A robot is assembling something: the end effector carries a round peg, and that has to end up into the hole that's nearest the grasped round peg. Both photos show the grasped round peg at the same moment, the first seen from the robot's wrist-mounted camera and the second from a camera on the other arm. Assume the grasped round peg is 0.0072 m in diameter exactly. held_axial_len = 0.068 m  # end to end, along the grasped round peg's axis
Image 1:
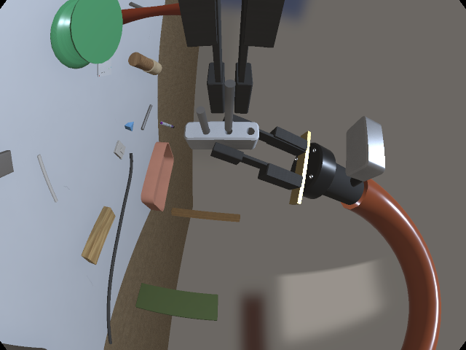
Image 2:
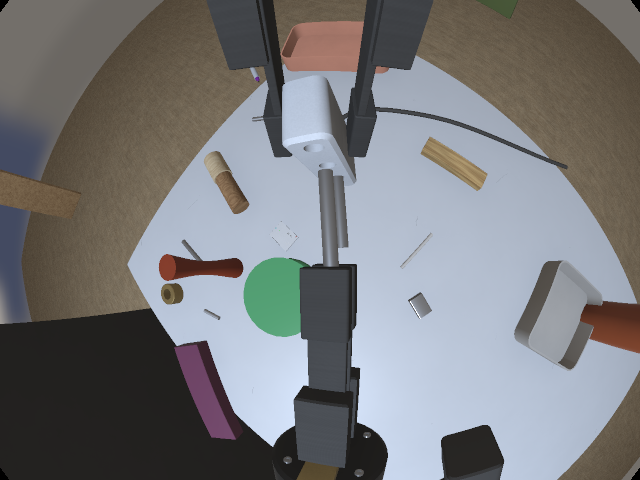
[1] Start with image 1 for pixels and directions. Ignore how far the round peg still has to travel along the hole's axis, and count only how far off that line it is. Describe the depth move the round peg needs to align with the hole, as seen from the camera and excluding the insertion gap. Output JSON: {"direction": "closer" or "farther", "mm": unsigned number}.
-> {"direction": "closer", "mm": 1.3}
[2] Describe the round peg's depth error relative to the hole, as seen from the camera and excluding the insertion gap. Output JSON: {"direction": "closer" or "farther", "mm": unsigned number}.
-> {"direction": "farther", "mm": 1.3}
